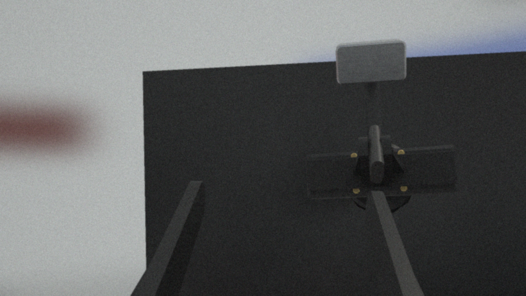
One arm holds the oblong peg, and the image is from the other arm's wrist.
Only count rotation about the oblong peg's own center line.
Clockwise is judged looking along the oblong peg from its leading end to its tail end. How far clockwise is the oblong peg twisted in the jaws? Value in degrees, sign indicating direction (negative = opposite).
10
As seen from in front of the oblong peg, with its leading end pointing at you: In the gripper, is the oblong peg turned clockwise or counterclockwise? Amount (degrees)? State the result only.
10 degrees clockwise
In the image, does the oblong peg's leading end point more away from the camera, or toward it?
toward
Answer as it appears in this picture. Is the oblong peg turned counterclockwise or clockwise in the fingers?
clockwise
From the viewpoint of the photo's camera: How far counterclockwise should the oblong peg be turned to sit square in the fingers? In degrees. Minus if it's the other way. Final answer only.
10
